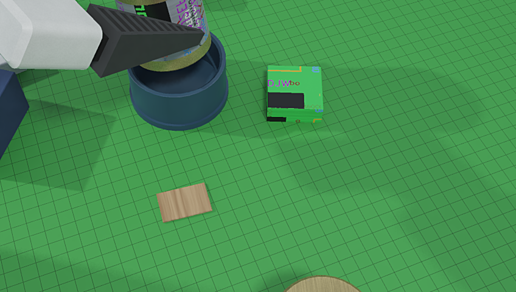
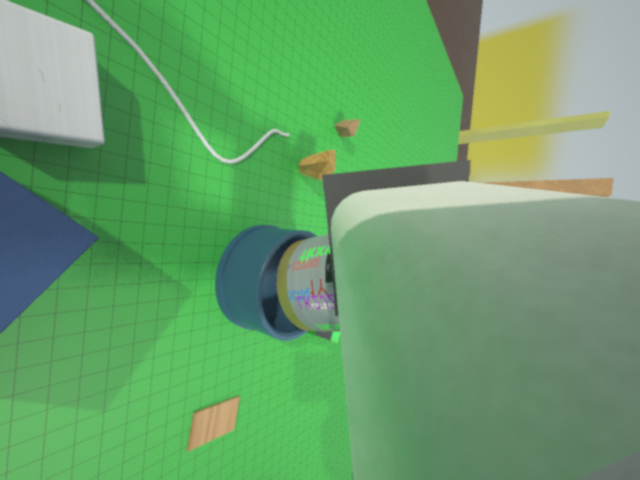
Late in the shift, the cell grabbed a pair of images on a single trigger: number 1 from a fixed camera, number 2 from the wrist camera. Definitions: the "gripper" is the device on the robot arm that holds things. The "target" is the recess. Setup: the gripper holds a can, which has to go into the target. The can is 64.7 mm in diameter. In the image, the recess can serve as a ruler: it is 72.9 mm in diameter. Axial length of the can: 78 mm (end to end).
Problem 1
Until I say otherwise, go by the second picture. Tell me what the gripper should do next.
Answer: Swing the can's back end 13° down in the image and 8° farther from the camera, pivoting on its leading end. Then push it straight in.
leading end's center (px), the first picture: (173, 48)
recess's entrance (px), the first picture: (176, 57)
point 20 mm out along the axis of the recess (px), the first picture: (174, 41)
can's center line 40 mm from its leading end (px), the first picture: (161, 6)
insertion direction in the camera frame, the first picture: [-0.03, 0.56, 0.83]
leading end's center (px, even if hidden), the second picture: (309, 284)
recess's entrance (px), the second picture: (300, 284)
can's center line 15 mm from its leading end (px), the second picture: (324, 282)
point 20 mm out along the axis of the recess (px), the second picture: (321, 289)
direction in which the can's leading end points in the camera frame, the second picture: [-0.74, 0.17, 0.64]
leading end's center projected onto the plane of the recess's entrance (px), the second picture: (299, 281)
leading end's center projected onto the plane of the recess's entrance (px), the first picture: (173, 56)
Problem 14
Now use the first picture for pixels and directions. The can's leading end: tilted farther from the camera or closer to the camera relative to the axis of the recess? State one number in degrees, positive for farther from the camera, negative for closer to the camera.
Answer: -13
